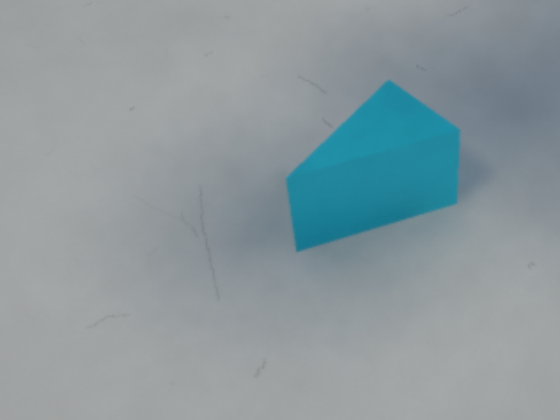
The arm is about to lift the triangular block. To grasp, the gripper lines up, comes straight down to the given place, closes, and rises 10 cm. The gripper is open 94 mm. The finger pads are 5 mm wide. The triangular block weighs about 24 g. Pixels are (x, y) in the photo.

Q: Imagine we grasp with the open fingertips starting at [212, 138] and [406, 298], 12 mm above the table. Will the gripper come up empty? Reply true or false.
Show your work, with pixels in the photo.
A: Way in: clear.
The fingers overlap it by 19 mm from their tips.
Width at the pads: 6 mm
Once gripped, the pads press on it about 20° from head-on.
Weight: about 24 g
Center of mass: [381, 165], 29 mm horizontally from the middle of where it's gripped
The pads can hold that.
Answer: false
